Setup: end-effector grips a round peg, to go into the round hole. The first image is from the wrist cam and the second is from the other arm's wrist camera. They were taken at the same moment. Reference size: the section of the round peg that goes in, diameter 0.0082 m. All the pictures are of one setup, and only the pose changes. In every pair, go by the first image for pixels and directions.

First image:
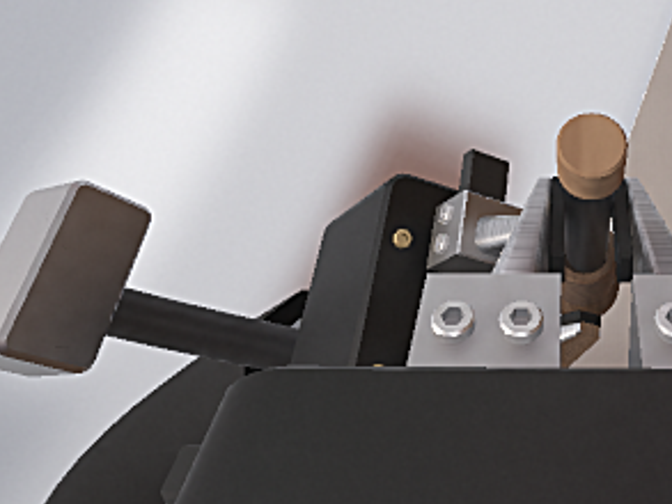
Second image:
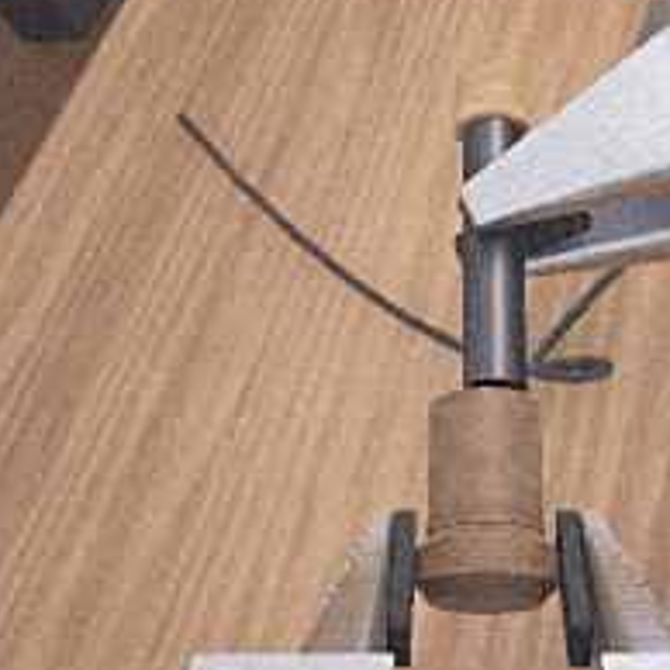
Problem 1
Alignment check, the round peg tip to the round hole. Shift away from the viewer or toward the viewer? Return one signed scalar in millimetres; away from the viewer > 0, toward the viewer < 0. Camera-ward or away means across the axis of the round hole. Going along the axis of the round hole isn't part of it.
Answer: +1
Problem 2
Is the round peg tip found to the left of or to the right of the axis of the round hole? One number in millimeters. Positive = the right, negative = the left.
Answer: +1
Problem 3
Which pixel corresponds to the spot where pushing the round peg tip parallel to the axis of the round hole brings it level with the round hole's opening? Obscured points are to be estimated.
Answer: (586, 255)

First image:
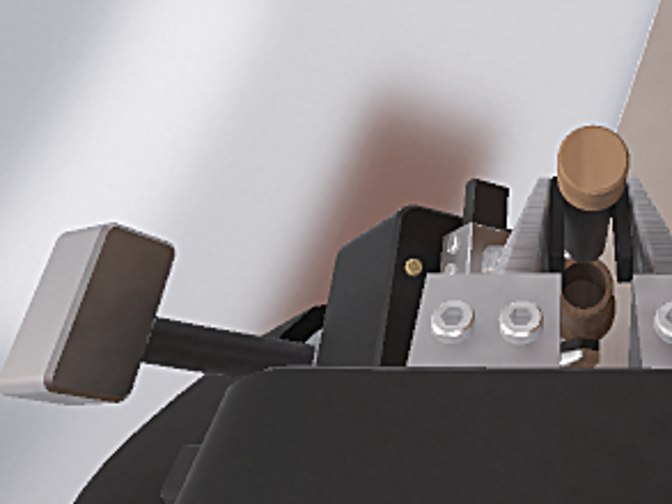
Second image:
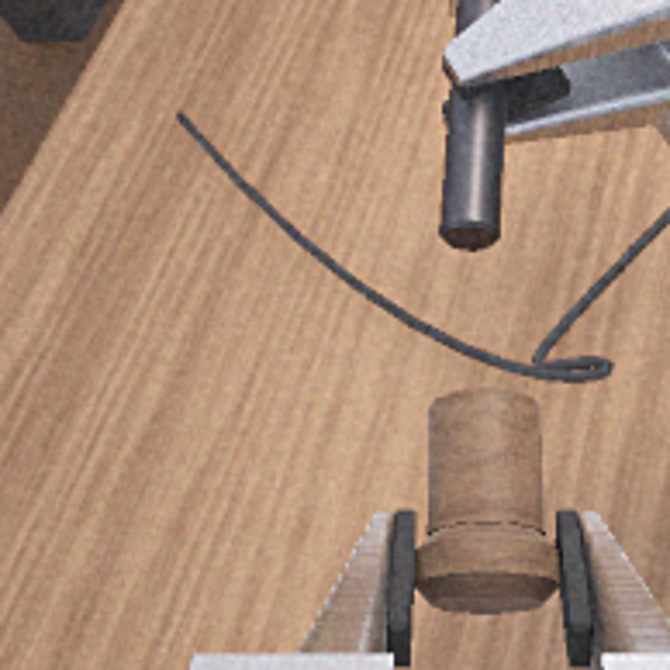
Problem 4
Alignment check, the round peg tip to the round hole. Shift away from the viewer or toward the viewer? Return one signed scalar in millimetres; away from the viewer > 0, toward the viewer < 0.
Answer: -2
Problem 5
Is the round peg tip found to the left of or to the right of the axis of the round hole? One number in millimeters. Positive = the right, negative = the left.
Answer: 0
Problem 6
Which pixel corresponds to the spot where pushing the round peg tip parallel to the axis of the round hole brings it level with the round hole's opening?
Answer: (582, 276)

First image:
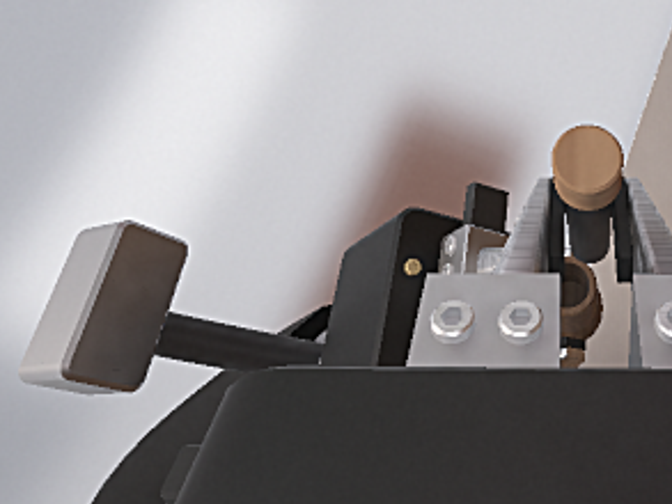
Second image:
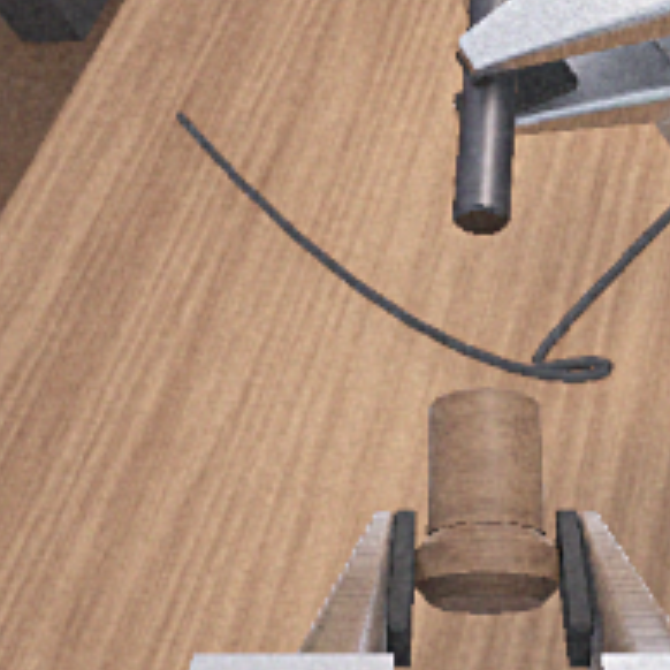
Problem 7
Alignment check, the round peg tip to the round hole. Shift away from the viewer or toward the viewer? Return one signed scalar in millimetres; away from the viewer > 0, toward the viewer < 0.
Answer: 0
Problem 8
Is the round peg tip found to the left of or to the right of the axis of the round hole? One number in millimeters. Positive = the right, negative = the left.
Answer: +5
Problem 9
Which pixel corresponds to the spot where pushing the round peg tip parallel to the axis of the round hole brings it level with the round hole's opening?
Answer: (590, 285)

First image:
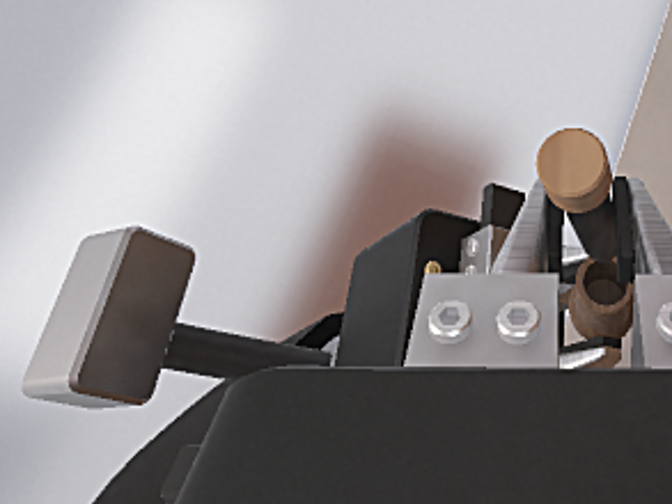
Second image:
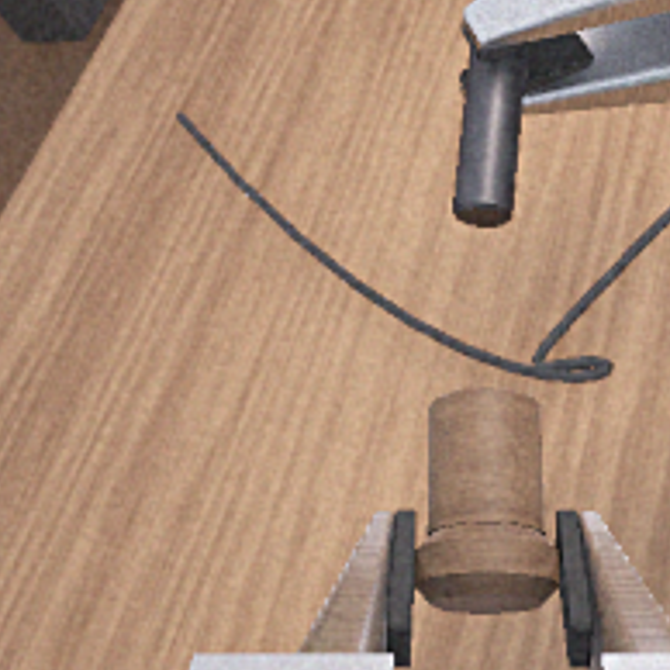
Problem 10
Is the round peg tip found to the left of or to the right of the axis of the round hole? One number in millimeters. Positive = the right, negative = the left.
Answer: -2
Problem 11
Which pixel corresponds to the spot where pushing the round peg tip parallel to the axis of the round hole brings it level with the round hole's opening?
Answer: (598, 281)

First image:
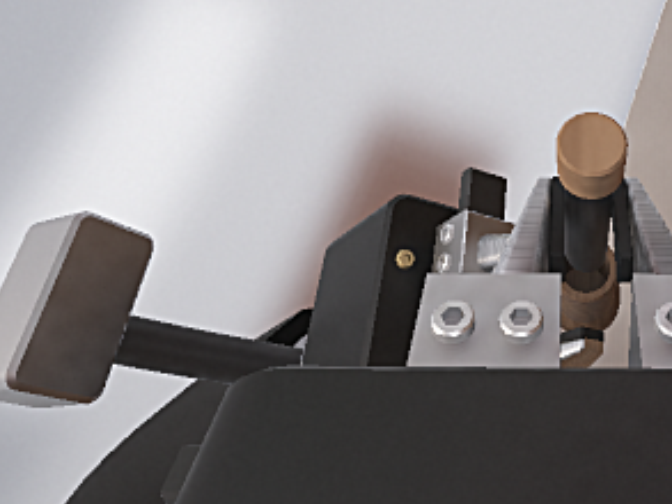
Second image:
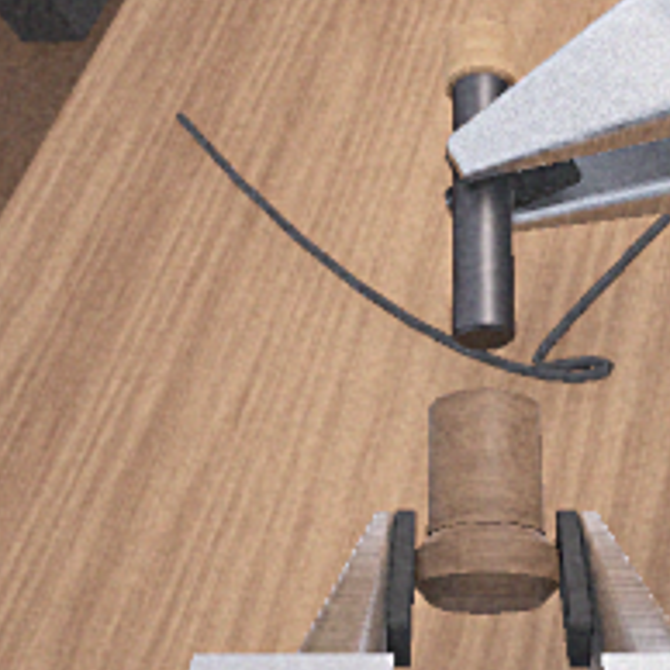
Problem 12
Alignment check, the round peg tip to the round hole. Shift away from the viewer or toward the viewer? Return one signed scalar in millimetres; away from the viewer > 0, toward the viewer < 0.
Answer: 0
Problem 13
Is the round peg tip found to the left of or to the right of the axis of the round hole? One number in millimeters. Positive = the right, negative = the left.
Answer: 0
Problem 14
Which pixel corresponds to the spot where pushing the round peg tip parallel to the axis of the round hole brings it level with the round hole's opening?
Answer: (585, 267)

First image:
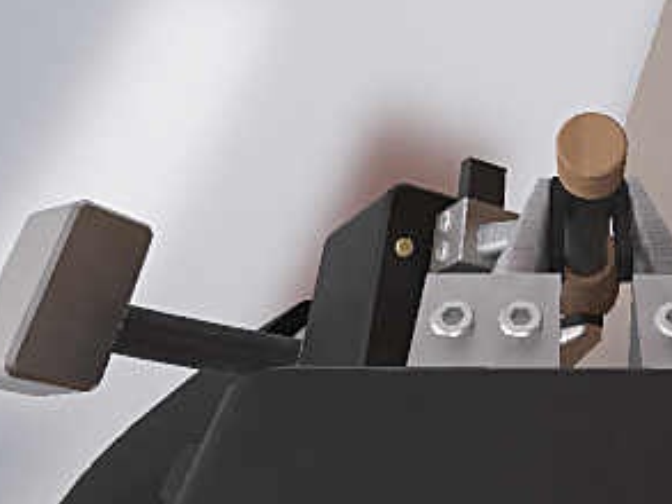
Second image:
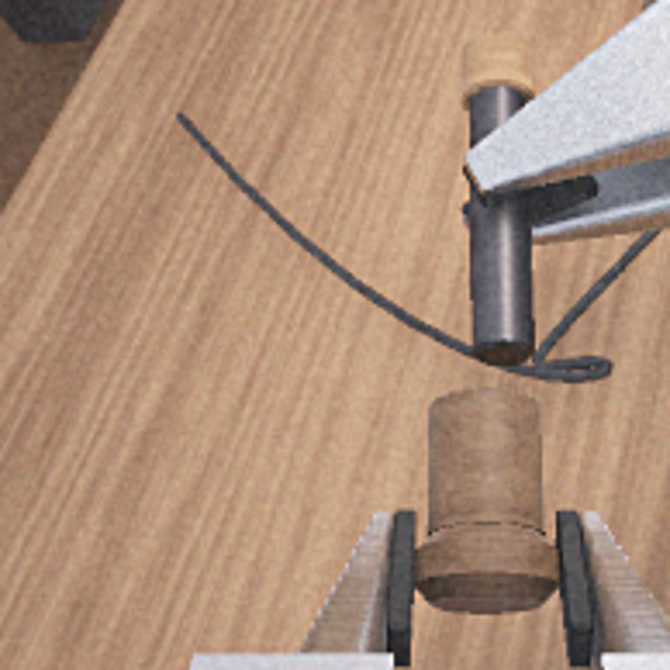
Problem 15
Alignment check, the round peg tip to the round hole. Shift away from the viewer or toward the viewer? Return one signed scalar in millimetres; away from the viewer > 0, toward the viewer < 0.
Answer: +2
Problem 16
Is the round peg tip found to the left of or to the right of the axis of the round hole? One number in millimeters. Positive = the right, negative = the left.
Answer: 0
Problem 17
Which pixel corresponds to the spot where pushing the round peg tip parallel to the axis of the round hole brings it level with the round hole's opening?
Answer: (585, 263)
